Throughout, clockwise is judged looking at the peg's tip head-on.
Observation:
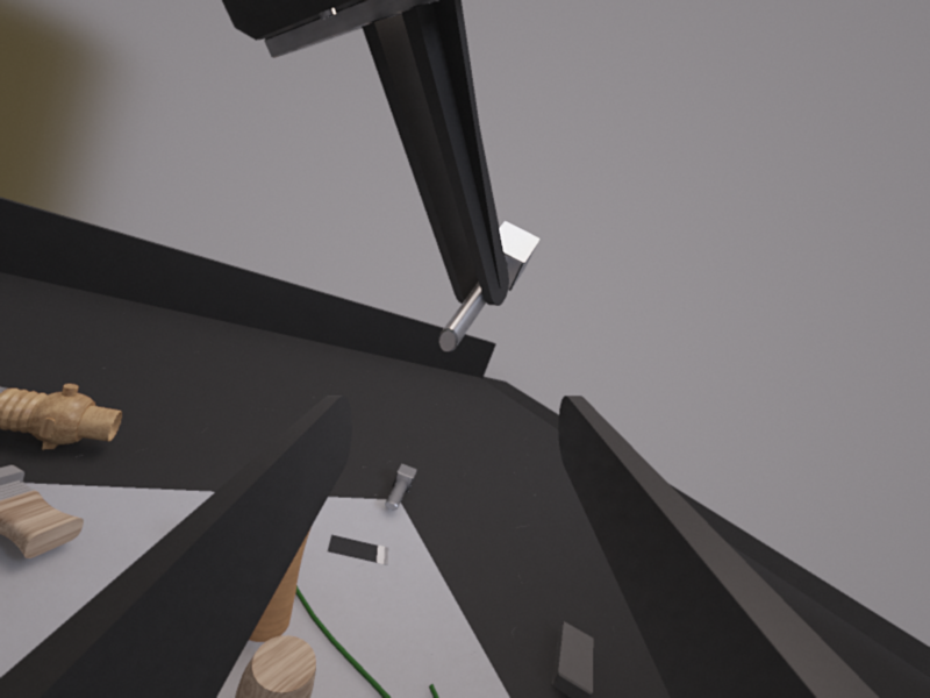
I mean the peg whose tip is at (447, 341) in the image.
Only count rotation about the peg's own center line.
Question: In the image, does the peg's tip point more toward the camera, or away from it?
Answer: Toward
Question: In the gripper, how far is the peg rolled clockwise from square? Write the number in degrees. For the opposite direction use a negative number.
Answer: 32
